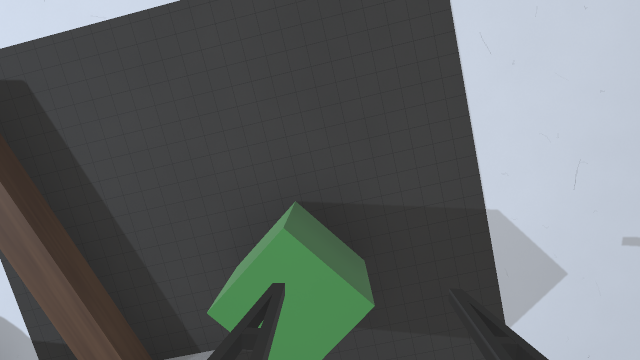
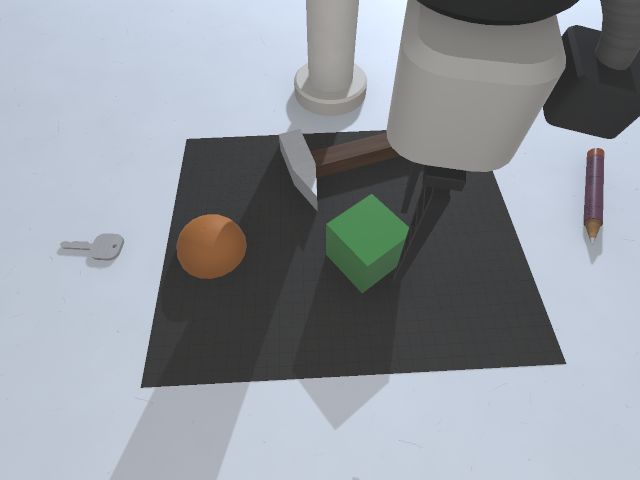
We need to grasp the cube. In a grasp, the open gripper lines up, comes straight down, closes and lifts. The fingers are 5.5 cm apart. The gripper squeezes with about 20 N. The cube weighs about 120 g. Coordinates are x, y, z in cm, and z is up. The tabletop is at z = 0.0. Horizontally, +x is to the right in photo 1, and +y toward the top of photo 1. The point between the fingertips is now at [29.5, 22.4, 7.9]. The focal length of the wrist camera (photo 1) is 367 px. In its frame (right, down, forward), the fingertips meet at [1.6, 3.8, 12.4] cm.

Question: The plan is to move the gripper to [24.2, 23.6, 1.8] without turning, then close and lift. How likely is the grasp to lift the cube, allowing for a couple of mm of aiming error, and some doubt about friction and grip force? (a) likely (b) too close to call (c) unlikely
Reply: c
